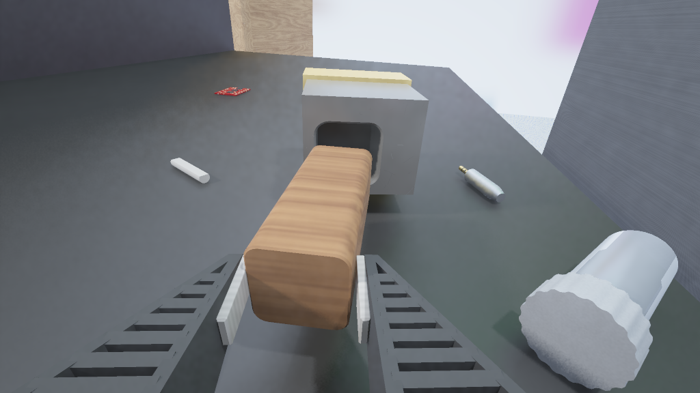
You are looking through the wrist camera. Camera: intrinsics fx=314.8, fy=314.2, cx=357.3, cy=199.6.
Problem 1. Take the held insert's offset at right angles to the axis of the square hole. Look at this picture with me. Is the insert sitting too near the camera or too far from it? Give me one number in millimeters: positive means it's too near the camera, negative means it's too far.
-4.2 mm
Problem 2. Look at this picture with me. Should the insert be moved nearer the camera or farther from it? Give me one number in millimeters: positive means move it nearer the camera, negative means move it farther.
+4.2 mm
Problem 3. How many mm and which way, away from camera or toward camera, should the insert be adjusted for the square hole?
4.2 mm toward the camera.
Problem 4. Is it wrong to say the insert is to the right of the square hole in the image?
Yes
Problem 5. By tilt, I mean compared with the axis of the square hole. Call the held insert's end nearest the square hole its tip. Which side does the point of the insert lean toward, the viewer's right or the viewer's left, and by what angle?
The viewer's right, 11.3°
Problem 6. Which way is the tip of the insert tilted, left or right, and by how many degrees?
Right, 11.3 degrees
